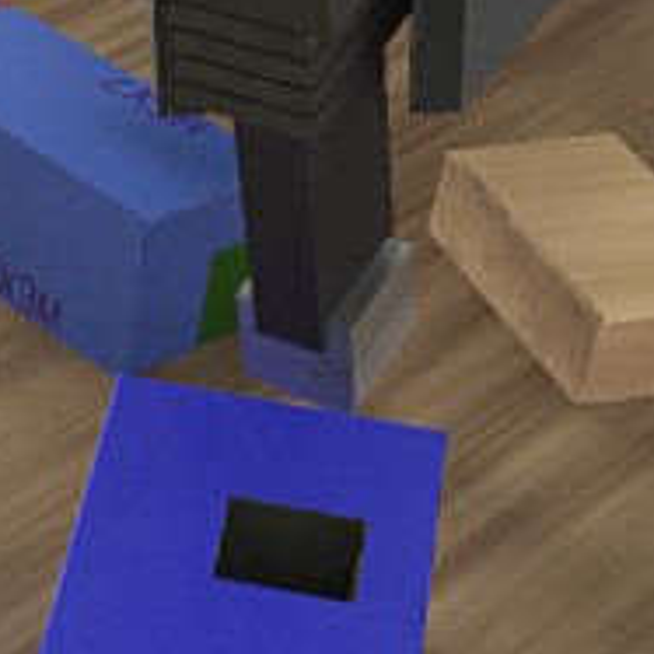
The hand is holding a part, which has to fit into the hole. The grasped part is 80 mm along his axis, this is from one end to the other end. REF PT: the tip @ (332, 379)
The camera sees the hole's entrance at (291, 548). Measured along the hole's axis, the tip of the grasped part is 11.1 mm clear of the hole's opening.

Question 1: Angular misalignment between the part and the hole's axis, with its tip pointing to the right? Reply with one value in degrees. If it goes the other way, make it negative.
11
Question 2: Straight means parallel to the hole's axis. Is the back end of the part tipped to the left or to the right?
left
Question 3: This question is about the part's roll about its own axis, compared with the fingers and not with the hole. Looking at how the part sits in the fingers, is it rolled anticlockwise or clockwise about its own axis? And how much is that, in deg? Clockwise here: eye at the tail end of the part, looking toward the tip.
clockwise, 23°
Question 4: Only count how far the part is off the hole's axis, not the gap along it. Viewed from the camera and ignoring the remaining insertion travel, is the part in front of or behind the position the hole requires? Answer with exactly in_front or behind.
behind
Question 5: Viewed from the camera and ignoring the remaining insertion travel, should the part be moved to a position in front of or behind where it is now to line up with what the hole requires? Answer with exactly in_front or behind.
in_front
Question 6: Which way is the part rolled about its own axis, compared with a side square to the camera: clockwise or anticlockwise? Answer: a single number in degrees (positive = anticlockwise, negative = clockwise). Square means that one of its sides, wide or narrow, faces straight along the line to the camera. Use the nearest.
-32
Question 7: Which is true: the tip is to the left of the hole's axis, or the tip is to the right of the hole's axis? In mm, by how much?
right, 0.4 mm
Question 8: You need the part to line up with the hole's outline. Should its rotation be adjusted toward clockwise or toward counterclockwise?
It should be adjusted toward counterclockwise.
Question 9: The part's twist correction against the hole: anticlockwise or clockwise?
The twist correction is anticlockwise.
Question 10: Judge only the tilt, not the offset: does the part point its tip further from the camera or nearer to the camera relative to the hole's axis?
further
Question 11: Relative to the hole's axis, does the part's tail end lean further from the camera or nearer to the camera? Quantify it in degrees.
nearer, 17°
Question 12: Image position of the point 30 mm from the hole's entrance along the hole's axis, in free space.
(351, 277)
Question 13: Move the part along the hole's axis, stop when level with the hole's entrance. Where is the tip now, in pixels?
(311, 473)
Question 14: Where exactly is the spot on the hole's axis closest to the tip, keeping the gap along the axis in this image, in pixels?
(312, 453)
